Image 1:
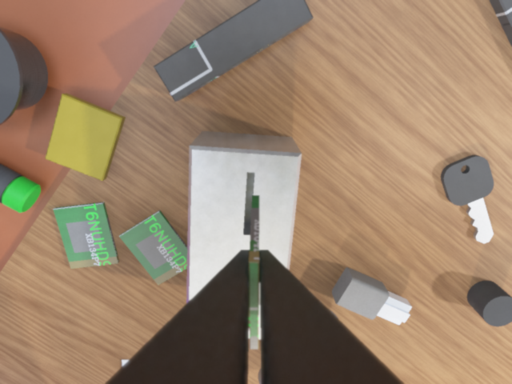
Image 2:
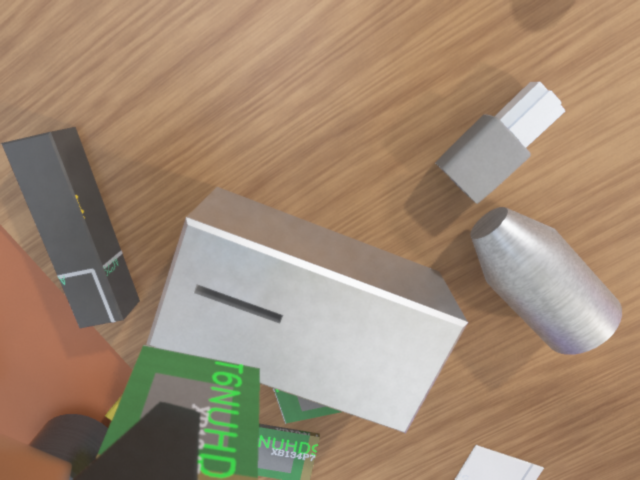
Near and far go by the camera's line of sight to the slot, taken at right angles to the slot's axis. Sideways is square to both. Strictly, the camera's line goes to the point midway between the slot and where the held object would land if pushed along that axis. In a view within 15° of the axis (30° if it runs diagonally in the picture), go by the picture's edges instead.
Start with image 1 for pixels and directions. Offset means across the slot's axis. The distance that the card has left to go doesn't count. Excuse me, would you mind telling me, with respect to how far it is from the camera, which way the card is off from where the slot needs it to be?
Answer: Too near the camera

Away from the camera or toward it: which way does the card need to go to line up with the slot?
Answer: away

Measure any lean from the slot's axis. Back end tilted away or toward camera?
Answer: away

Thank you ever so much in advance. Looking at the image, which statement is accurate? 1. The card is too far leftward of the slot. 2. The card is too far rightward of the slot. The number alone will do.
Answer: 2

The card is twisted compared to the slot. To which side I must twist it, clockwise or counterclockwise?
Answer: Clockwise

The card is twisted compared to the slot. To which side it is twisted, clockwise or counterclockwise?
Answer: Counterclockwise

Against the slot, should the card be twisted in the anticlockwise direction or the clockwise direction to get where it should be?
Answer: clockwise
